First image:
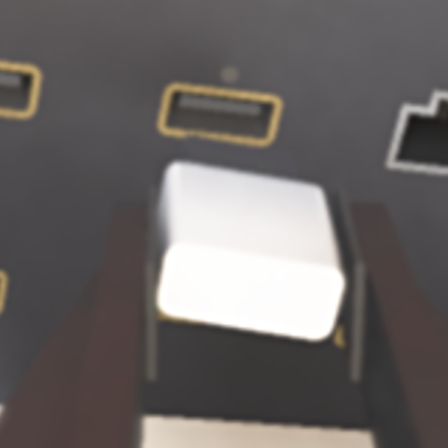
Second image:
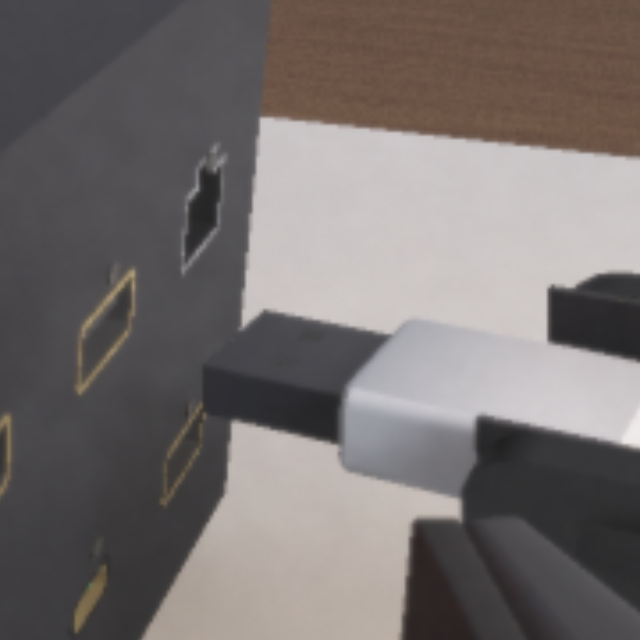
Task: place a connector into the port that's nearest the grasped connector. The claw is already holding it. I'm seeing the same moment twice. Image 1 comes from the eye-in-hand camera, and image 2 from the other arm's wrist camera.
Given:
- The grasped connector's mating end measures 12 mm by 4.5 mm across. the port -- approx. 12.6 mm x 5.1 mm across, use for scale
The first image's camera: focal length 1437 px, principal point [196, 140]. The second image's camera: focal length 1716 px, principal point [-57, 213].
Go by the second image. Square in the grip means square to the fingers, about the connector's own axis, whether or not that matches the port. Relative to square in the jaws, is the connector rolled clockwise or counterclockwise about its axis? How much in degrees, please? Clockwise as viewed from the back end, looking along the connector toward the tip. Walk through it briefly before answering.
Across its tip, its midline runs from [232, 384] to [233, 334]
Square in the fingers, that would run from [234, 381] to [230, 337]
So it's rolled about 11° clockwise
Final answer: 11° clockwise

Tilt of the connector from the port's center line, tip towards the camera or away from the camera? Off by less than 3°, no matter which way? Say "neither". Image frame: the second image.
Away
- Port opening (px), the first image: [220, 115]
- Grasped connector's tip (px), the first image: [235, 160]
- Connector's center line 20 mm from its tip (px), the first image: [244, 237]
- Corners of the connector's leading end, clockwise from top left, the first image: [185, 131], [293, 150], [284, 188], [177, 169]
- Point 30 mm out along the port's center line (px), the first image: [270, 247]
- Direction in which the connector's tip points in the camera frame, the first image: [-0.02, -0.36, 0.93]
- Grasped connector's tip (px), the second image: [232, 359]
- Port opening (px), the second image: [106, 329]
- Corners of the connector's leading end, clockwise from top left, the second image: [201, 363], [262, 307], [261, 356], [201, 414]
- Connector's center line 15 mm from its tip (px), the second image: [412, 398]
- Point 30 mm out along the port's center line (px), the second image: [472, 407]
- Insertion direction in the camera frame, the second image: [-0.91, -0.17, 0.38]
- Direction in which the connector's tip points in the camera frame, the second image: [-0.84, -0.16, 0.53]
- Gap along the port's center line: 10.9 mm
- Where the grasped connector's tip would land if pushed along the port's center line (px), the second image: [106, 332]
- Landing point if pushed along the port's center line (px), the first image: [219, 117]

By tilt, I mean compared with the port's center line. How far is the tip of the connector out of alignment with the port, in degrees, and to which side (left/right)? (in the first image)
5 degrees, right

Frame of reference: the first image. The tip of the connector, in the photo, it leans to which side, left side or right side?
right
